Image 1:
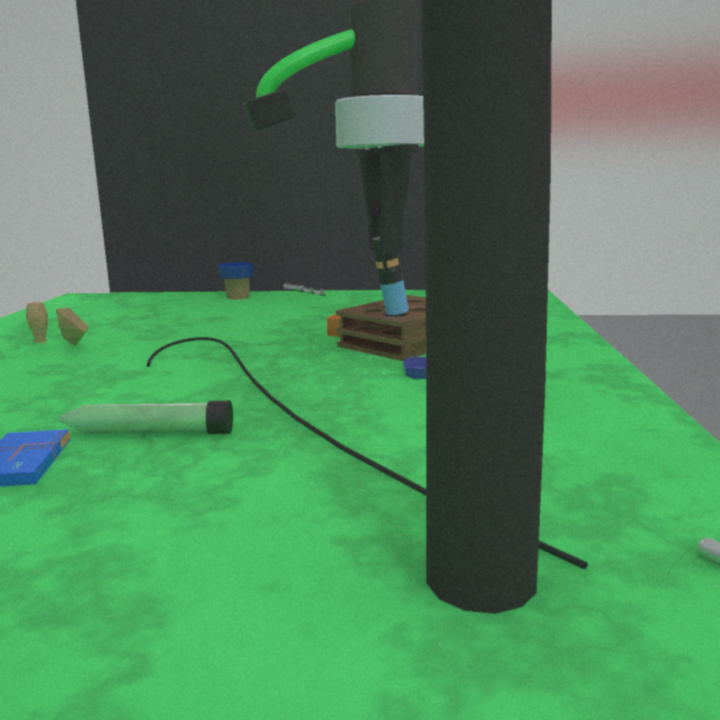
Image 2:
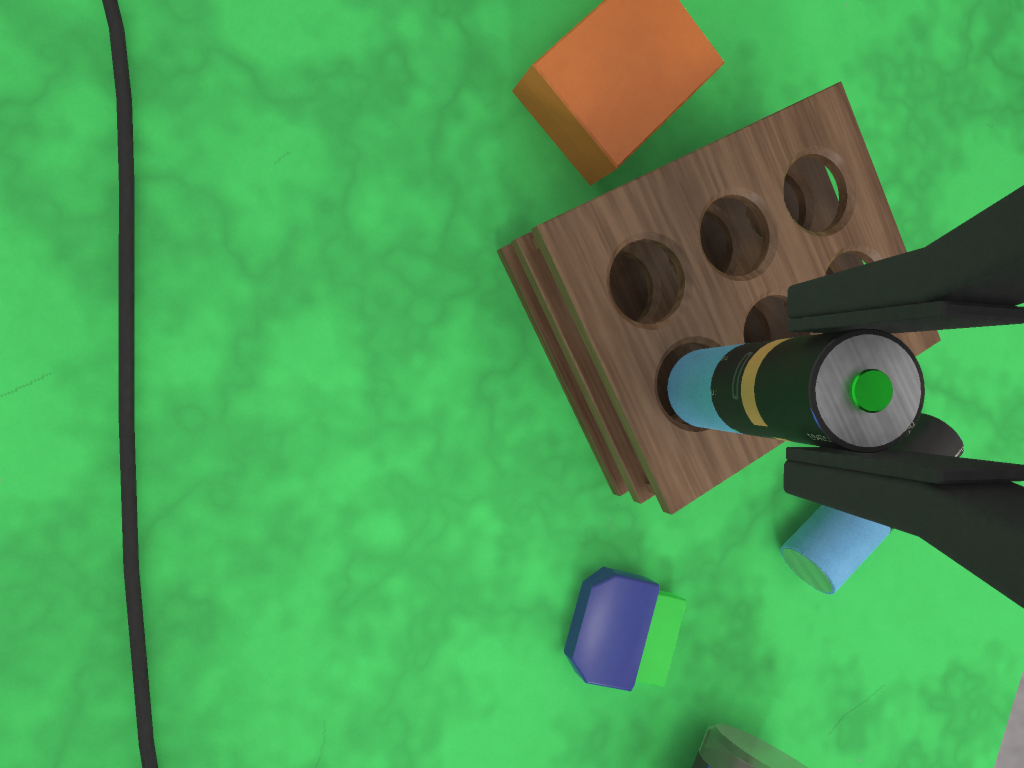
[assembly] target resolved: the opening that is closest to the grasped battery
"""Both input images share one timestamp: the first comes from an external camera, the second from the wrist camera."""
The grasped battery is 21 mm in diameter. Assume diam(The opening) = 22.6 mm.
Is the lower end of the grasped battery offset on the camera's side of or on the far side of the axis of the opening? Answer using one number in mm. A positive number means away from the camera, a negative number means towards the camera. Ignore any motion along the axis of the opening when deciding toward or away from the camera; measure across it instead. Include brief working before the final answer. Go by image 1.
Image 1: tip at (397, 311), opening at (395, 313)
Image 2: tip at (704, 388), opening at (697, 384)
Let g be the gap along the axis, d the offset away from image 1's camera, and s the offset to the right in image 1
s ≈ 1.5 mm
In image 1 it looks 1.8 mm out along the axis: 0.98 g + 0.2 d = 1.8
In image 2 it looks 1.1 mm across the axis (down is positive): -0.93 d + 0.36 s = 1.1
Solving: g = 2.0 mm, d = -0.6 mm
=> -0.6
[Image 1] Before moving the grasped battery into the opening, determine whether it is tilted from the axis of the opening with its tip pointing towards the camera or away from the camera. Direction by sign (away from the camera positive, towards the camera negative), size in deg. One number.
4
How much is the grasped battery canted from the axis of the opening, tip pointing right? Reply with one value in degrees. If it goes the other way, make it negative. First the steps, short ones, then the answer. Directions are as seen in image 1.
Tip at (397, 311)
50 mm back along its center line: (387, 259)
If it were straight, that would be at (397, 257)
The difference has a component of 10.0 px left
At about 1.11 px/mm, that's 10.0 / 1.11 = 9.0 mm
Its back end leans asin(9.0 / 50) = 10° that way, so its tip points right
=> 10
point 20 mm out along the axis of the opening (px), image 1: (395, 292)
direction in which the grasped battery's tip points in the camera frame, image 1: [0.20, 0.93, 0.31]
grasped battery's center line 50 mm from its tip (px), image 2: (804, 389)
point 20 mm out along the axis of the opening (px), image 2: (743, 384)
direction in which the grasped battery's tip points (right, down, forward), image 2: [-0.12, 0.00, 0.99]
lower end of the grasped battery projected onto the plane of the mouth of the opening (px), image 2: (700, 388)
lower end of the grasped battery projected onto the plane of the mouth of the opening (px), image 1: (397, 313)
